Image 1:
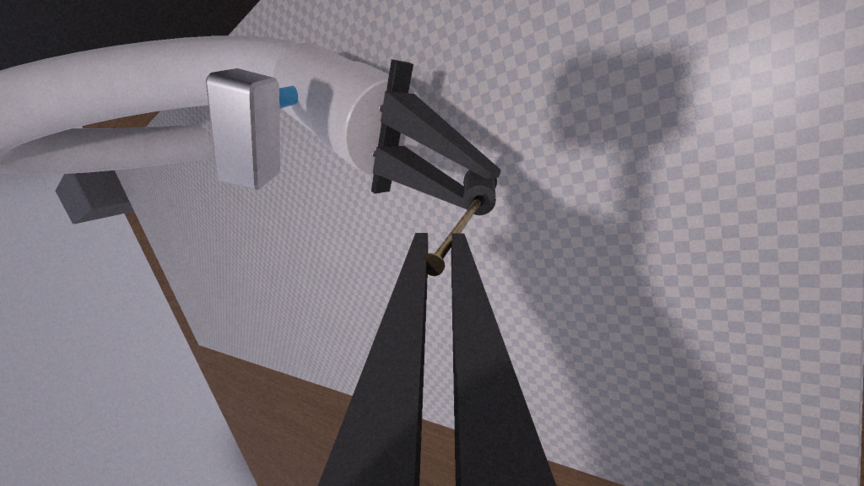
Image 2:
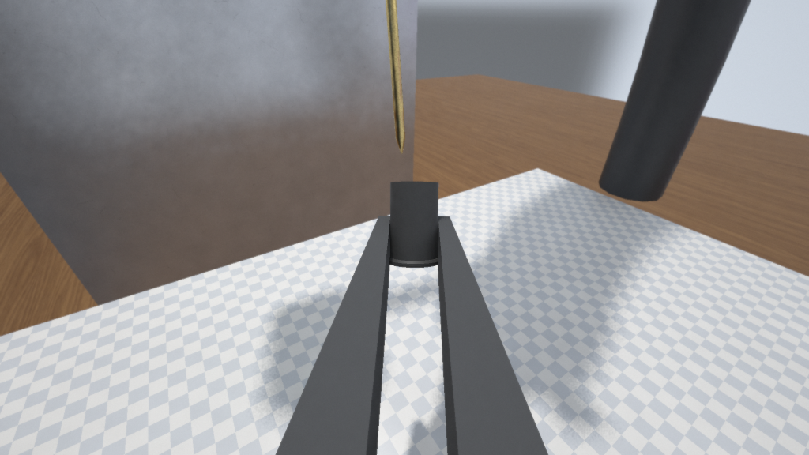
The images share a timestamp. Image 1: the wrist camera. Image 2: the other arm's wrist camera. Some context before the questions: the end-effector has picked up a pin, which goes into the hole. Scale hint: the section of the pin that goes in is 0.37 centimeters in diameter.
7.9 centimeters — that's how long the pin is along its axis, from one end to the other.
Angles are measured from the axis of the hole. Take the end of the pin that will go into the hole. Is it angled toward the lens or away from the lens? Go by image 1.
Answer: Away from the lens
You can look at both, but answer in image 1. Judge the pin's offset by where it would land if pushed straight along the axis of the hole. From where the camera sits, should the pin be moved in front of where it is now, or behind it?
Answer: behind
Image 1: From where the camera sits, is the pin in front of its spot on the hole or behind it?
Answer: in front
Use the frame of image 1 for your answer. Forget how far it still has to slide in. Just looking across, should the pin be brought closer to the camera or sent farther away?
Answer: farther away
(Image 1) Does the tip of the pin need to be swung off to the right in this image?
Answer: No.
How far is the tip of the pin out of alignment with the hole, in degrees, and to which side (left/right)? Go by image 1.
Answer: 11 degrees, right
